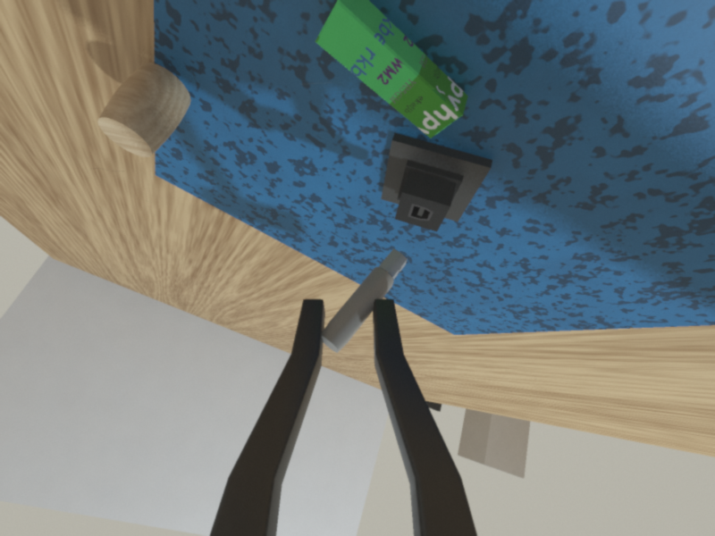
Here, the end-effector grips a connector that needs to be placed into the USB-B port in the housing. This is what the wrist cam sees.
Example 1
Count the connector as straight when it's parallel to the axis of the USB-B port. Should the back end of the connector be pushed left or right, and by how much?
Right, 19°
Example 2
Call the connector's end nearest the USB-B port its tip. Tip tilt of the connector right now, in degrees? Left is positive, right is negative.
-19°
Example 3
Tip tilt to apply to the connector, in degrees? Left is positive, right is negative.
+19°
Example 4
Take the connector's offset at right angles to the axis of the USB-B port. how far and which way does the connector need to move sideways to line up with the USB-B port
3.4 mm right
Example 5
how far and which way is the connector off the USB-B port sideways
3.4 mm left
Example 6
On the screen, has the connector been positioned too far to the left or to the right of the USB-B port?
It has been positioned too far to the left.
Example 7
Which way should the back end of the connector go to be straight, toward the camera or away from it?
Away from the camera, by 4°.
